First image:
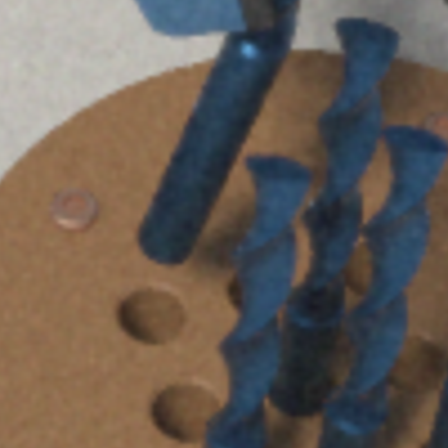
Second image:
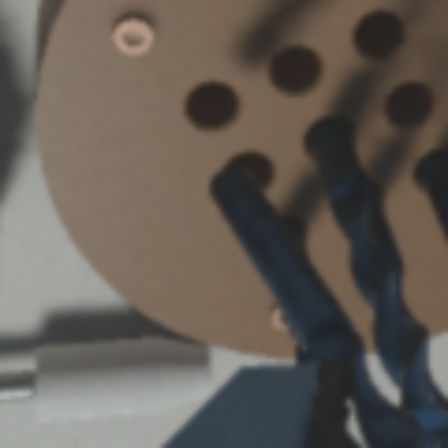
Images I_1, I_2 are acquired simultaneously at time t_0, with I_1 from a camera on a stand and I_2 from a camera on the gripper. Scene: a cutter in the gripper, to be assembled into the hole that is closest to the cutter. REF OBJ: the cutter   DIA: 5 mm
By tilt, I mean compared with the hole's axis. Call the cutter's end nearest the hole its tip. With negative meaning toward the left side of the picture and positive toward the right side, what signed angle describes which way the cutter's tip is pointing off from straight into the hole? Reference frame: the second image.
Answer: -11°

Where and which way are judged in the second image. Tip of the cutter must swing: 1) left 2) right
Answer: 2

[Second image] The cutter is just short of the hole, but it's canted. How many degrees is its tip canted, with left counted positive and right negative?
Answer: +11°

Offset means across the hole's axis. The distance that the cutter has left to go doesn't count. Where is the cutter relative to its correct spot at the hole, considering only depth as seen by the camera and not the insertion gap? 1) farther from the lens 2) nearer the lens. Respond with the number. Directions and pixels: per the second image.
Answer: 1

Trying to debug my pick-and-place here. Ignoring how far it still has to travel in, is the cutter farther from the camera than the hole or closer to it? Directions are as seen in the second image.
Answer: Farther

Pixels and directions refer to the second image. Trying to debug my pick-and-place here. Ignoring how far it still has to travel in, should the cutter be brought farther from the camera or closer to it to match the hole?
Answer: Closer
